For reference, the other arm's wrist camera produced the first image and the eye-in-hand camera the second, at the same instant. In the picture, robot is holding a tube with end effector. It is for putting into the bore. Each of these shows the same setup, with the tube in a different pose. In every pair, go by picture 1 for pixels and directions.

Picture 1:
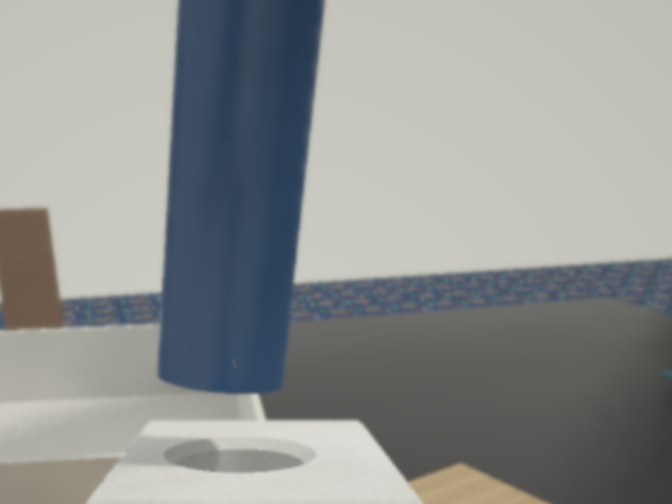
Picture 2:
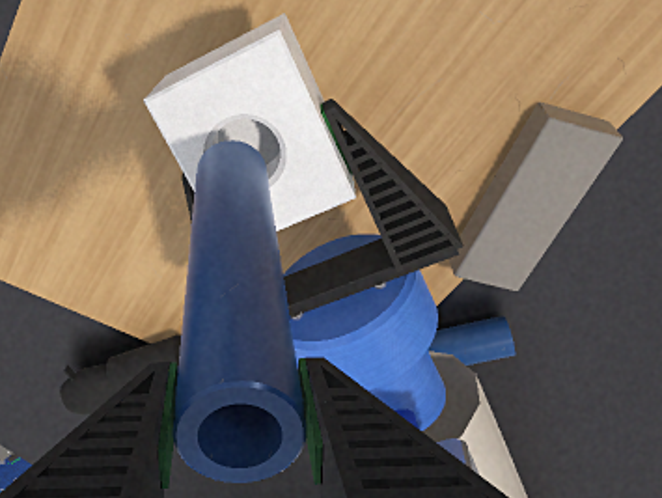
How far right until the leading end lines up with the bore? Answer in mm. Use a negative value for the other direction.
+3
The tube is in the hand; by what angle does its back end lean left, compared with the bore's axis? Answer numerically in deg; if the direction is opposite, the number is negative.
-5
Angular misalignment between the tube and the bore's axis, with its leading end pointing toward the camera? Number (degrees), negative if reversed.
-5
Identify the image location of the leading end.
(220, 378)
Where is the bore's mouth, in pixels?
(240, 452)
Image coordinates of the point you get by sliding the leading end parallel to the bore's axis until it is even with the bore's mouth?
(221, 453)

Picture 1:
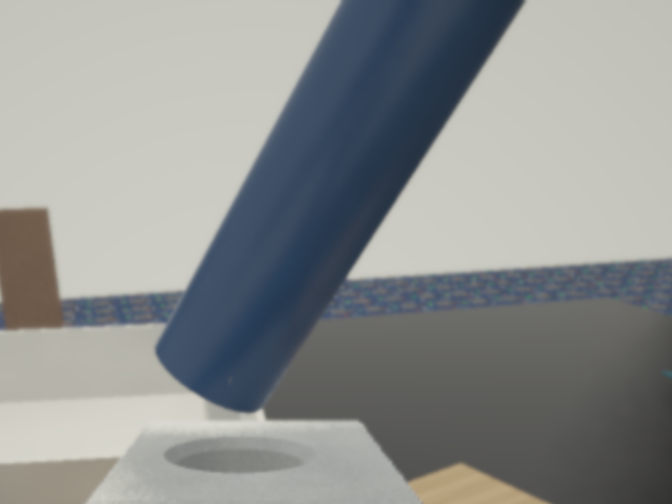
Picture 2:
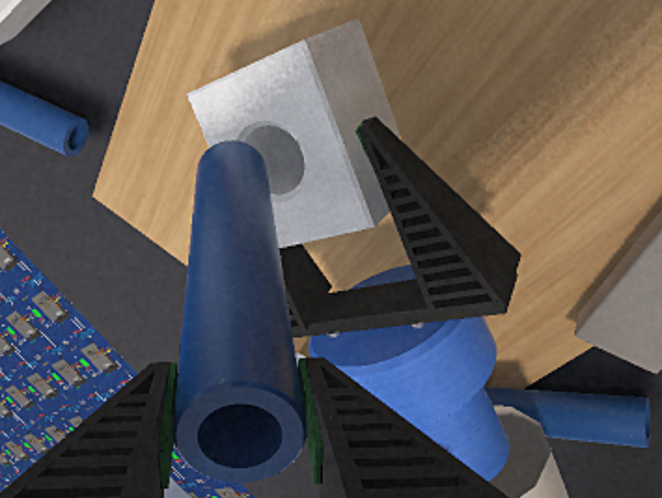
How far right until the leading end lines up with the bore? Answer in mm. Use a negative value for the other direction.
+5
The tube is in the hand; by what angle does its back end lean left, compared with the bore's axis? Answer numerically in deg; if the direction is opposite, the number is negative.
-29
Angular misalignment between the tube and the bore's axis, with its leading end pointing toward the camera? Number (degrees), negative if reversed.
-17
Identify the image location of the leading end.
(210, 374)
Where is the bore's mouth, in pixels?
(240, 452)
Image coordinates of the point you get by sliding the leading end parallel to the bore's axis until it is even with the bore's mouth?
(211, 450)

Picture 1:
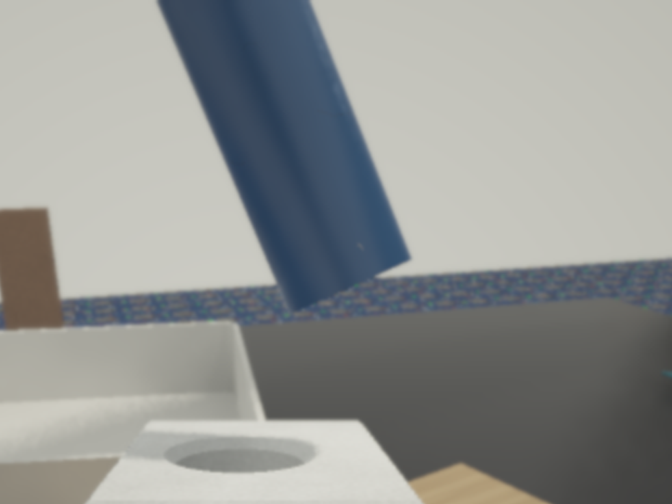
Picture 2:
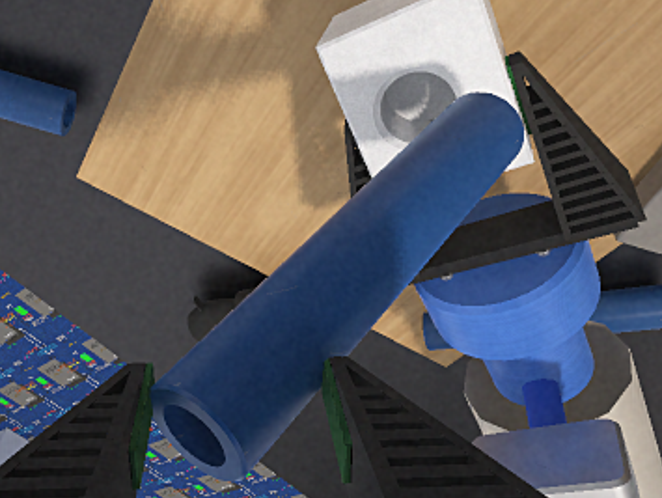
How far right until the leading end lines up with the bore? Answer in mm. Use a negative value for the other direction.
-18
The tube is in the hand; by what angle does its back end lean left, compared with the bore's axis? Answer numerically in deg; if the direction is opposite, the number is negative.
+24
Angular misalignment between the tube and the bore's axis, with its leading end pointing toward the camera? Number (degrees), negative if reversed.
+2
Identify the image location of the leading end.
(349, 287)
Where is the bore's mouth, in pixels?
(240, 452)
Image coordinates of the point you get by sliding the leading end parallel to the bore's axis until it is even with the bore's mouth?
(344, 455)
